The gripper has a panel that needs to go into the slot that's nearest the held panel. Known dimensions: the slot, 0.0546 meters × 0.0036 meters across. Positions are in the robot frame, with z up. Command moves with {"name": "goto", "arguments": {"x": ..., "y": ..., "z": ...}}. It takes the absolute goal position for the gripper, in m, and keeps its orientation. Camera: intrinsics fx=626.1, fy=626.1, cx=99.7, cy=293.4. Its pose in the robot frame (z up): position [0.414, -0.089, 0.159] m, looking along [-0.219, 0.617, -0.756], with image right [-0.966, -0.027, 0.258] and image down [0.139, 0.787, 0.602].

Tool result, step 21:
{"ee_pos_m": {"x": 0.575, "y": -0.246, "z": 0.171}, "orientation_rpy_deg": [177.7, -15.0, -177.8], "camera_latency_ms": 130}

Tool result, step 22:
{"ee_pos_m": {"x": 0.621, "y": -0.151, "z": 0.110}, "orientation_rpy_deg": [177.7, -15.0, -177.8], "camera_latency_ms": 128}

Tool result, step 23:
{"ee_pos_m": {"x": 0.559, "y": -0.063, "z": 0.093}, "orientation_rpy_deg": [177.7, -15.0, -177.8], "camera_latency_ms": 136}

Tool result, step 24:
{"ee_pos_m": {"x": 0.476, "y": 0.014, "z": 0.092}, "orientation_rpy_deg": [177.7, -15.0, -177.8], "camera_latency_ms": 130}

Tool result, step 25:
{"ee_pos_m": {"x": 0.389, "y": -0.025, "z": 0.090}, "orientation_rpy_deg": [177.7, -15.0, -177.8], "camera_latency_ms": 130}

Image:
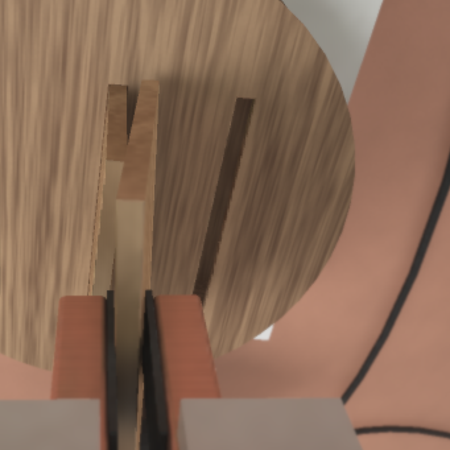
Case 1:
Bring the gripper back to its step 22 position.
{"name": "goto", "arguments": {"x": 0.621, "y": -0.151, "z": 0.110}}
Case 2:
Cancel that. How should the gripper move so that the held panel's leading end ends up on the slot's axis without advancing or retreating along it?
{"name": "goto", "arguments": {"x": 0.373, "y": -0.021, "z": 0.095}}
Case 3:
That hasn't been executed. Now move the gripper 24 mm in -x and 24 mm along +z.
{"name": "goto", "arguments": {"x": 0.365, "y": -0.025, "z": 0.114}}
